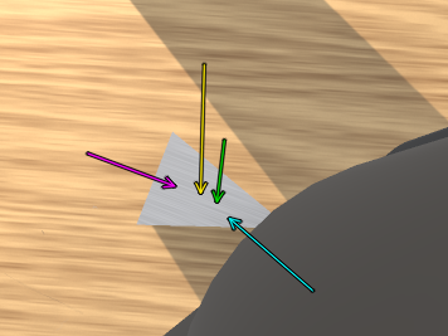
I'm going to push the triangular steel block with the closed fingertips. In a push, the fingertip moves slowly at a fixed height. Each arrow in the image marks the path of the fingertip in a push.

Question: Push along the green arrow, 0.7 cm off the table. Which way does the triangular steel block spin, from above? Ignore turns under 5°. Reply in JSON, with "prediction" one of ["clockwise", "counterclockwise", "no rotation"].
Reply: {"prediction": "clockwise"}

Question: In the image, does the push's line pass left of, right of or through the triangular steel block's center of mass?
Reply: Right of it

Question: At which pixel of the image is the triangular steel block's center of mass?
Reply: [201, 195]

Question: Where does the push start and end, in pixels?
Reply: From [224, 140] to [217, 201]
